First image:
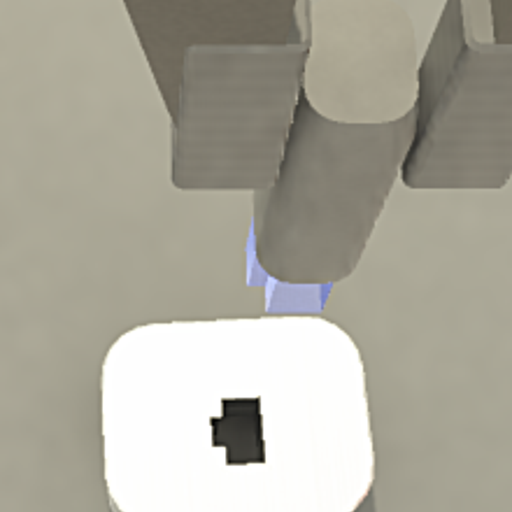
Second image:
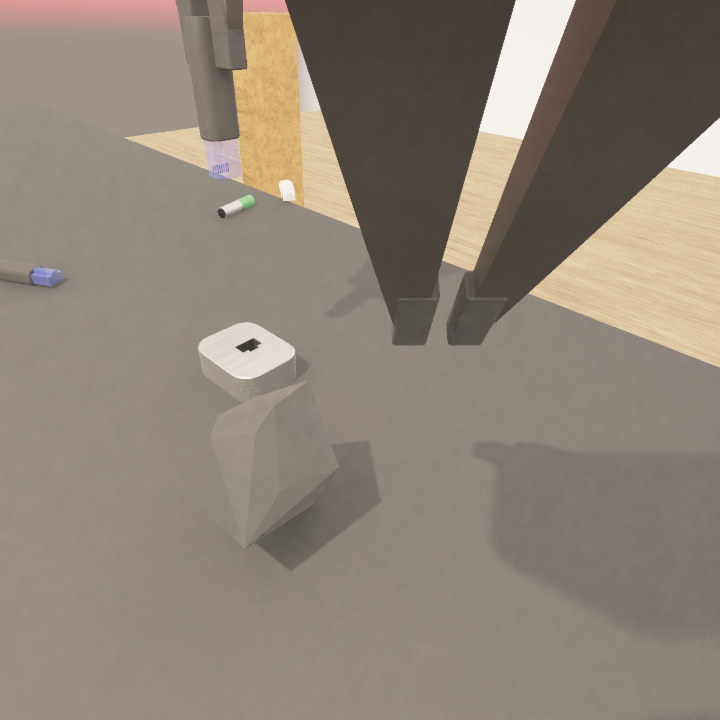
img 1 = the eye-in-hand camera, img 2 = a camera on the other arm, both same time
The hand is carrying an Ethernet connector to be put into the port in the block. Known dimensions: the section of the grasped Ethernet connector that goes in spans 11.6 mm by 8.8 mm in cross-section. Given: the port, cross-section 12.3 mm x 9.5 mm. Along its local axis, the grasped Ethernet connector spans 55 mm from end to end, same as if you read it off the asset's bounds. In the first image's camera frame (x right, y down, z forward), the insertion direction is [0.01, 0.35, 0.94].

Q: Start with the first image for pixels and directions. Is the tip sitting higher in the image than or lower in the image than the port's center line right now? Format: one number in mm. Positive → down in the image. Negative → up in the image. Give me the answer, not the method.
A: 0.0

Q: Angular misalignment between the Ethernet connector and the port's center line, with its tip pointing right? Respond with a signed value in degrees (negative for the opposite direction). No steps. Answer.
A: 0.0

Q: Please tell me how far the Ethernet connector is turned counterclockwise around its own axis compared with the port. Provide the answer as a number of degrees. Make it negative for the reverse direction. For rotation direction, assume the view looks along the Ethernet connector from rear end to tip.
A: -3.0
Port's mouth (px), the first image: [243, 430]
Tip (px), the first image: [291, 267]
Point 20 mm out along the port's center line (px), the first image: [252, 403]
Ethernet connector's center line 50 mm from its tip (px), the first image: [350, 84]
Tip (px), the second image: [225, 175]
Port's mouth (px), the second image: [248, 345]
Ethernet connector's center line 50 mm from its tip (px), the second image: [206, 33]
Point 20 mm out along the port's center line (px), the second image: [243, 312]
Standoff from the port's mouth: 87.4 mm
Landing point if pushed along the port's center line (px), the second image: [249, 345]
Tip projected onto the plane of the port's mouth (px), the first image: [238, 430]
